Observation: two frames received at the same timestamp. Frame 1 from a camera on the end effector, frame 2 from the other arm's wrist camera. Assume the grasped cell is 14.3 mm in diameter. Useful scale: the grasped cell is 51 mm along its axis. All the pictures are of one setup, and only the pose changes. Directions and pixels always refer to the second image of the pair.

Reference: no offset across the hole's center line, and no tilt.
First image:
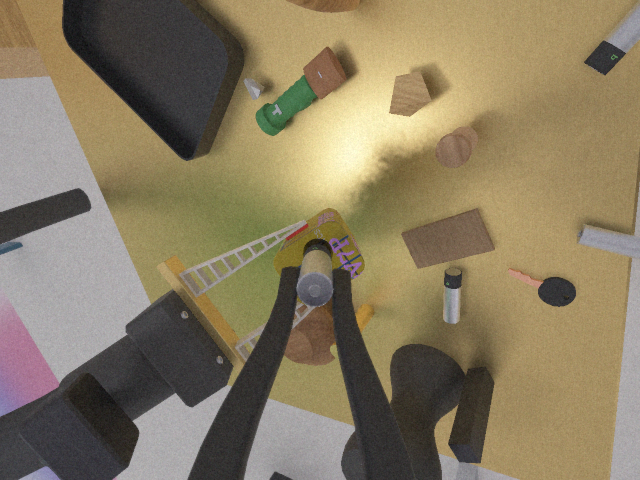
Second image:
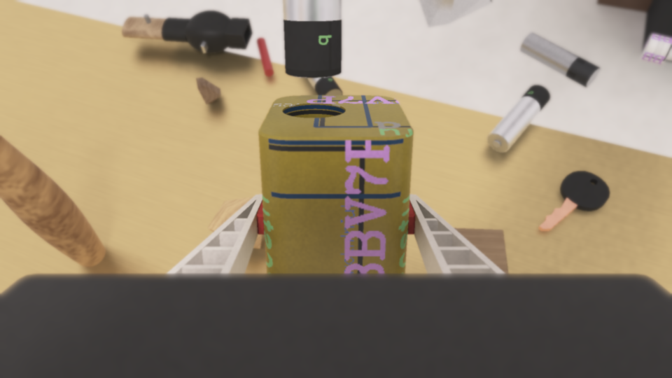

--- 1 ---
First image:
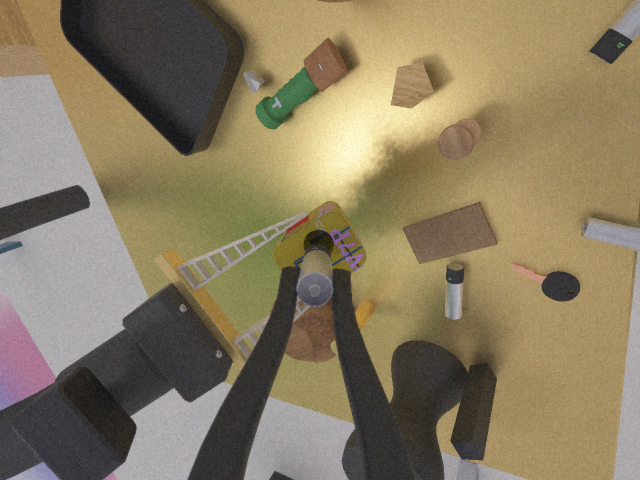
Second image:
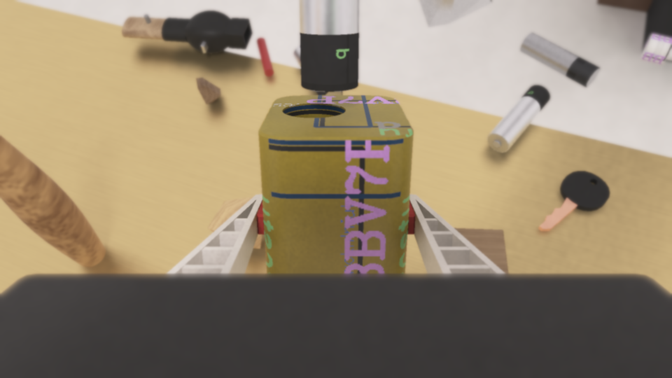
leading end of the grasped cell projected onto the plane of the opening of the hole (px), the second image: (329, 113)

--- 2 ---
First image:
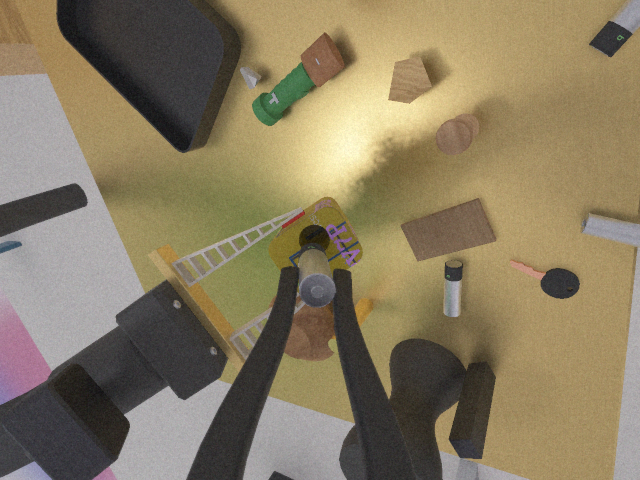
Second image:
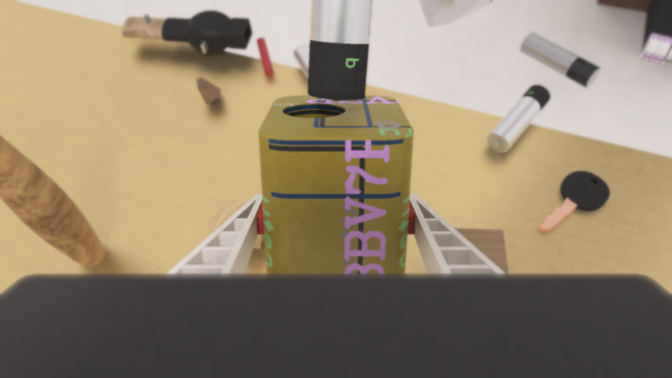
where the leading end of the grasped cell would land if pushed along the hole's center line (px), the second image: (336, 114)

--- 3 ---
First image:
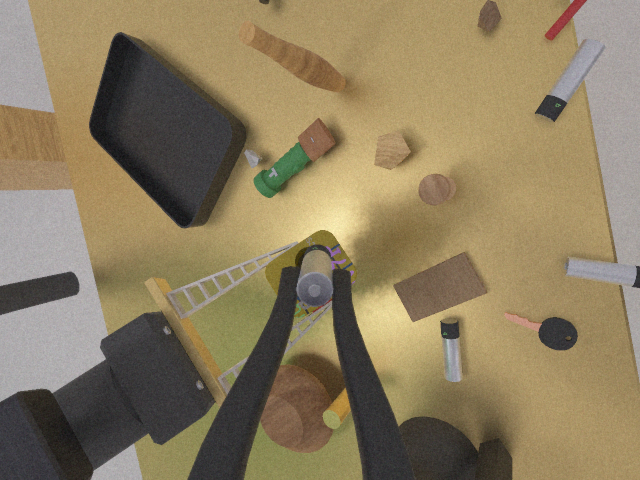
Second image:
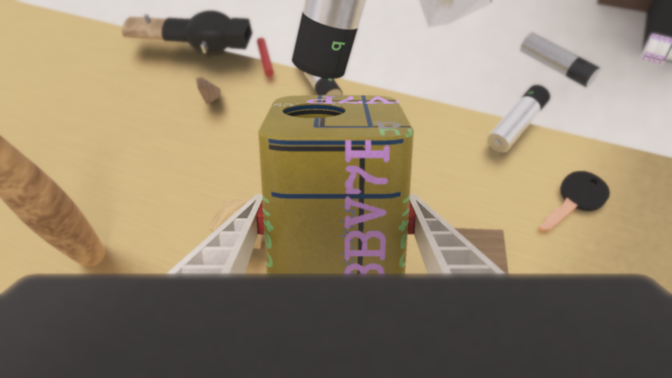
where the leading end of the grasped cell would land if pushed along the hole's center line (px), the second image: (318, 106)

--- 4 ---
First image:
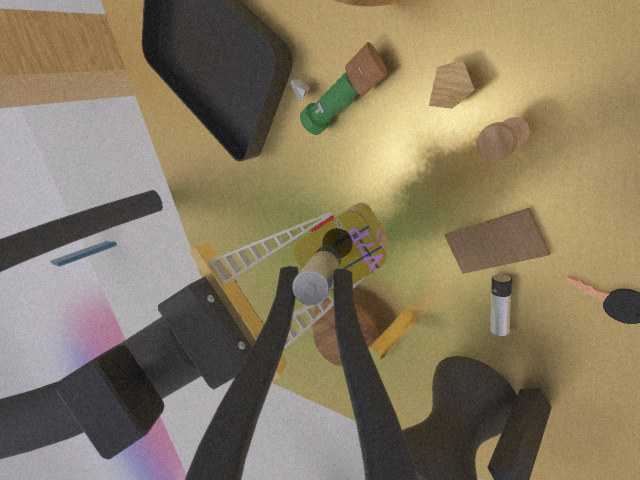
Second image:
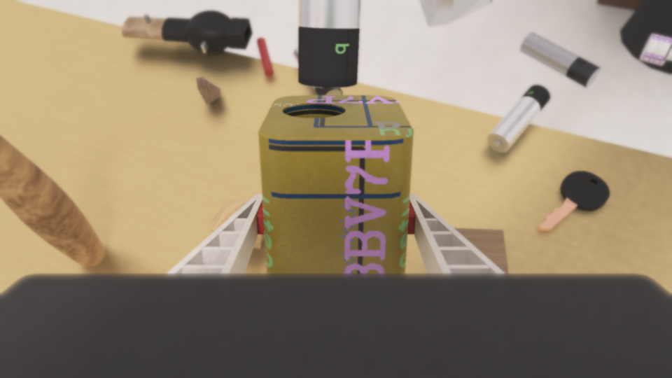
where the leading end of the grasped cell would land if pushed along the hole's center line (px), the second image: (327, 116)

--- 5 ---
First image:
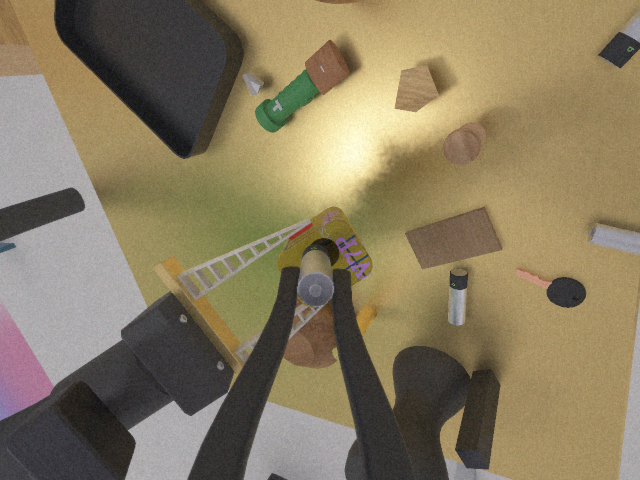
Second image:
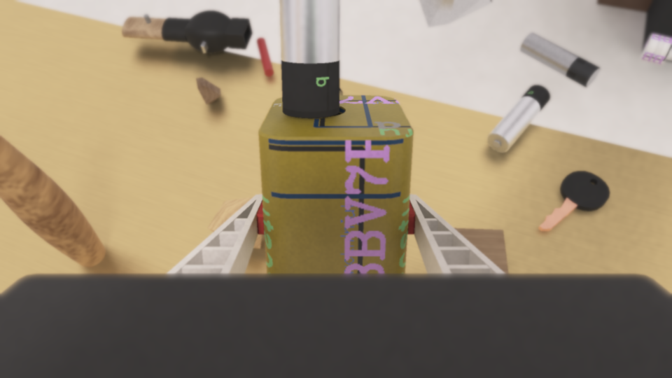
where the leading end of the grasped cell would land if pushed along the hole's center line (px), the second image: (311, 114)
